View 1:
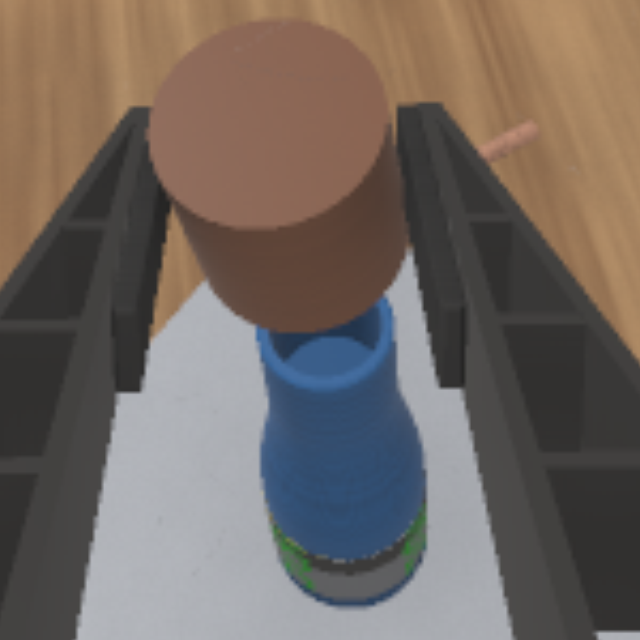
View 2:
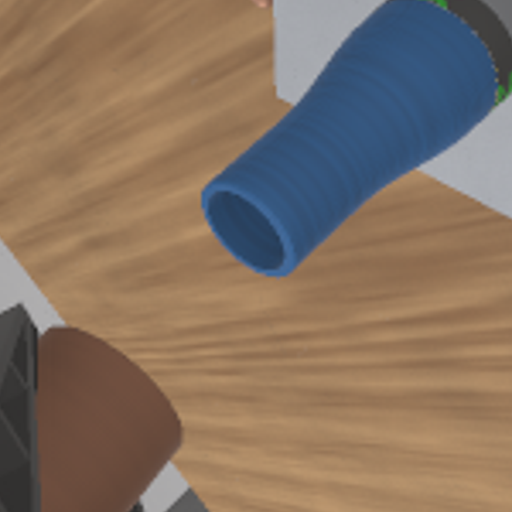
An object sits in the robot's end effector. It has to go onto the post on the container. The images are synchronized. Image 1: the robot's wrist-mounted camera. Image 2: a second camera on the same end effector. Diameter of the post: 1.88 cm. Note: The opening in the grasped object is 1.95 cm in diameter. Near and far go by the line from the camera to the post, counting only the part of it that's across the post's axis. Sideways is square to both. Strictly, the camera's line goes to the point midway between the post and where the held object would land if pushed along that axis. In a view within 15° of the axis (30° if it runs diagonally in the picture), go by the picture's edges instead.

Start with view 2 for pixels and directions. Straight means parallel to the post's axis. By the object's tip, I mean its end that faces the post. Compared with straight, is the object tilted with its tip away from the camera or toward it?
It's tilted with its tip away from the camera.
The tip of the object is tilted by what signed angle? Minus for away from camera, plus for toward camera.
-4°
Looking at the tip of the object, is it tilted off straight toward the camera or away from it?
Away
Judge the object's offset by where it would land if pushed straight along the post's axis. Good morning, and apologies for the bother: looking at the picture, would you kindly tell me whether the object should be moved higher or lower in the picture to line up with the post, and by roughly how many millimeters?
Higher, by 3.8 mm
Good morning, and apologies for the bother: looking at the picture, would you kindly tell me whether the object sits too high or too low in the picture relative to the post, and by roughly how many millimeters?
Too low, by 3.8 mm
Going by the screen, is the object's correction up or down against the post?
The correction is up on the screen.
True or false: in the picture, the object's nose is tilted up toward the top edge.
True
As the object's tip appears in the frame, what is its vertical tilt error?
Tip tilted up
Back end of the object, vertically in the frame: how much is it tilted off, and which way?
6°, down
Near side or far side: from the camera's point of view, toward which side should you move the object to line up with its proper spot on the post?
Far side
